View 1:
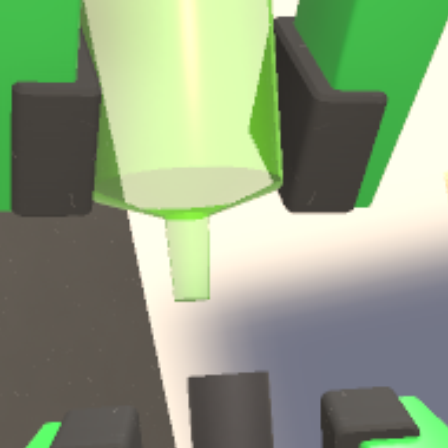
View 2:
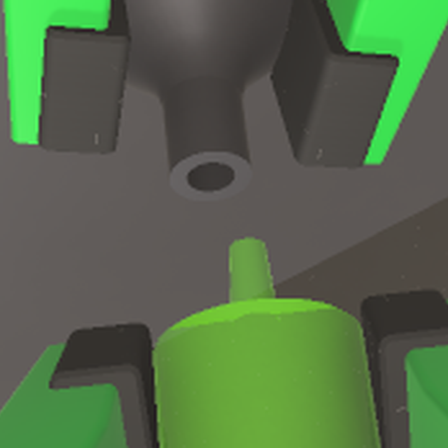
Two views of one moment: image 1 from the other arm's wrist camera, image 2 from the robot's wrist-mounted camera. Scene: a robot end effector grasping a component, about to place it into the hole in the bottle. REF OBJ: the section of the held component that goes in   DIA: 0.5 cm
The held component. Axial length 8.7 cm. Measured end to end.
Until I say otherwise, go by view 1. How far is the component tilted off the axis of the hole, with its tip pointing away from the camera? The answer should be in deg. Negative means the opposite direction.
-1
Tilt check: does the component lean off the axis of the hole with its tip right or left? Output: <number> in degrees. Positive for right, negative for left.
0
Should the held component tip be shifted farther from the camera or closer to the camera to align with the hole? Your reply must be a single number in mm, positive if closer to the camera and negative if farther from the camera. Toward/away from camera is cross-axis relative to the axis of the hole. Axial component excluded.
+0.8
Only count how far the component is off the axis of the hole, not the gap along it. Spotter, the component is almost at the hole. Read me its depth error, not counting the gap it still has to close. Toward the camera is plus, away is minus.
-0.8 mm
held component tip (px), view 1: [192, 299]
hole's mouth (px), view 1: [227, 374]
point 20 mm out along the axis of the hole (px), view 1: [215, 194]
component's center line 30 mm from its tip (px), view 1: [174, 28]
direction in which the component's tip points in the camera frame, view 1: [0.07, 1.00, 0.06]
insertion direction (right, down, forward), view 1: [0.07, 0.99, 0.07]
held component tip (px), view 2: [247, 248]
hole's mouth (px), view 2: [210, 177]
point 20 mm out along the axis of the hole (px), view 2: [228, 336]
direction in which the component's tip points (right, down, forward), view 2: [-0.09, -0.91, 0.39]
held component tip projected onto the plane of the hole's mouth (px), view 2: [239, 182]
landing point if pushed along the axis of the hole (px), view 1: [197, 376]
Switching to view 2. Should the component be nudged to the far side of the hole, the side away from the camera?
No
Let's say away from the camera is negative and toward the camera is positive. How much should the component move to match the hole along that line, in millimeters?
+1.7 mm
